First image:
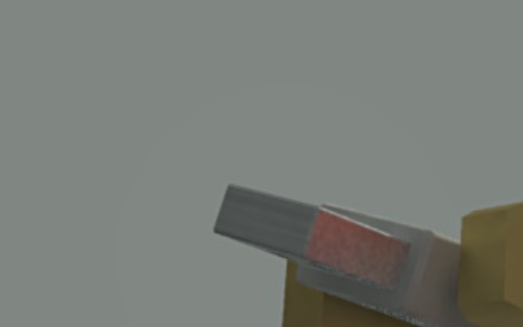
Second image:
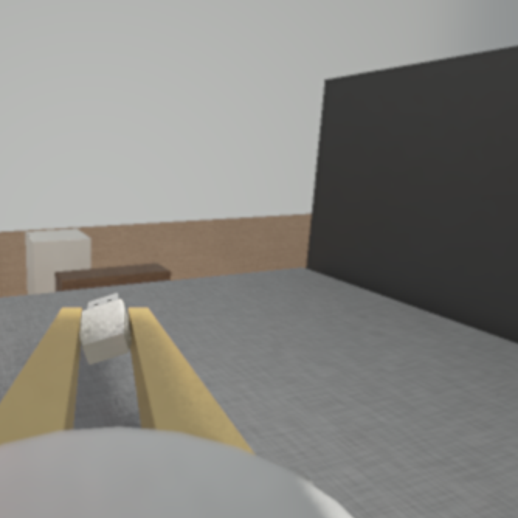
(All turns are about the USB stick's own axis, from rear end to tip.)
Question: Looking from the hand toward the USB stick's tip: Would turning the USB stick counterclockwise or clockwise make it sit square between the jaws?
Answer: Clockwise
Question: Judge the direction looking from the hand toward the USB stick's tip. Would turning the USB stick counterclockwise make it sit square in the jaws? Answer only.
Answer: No
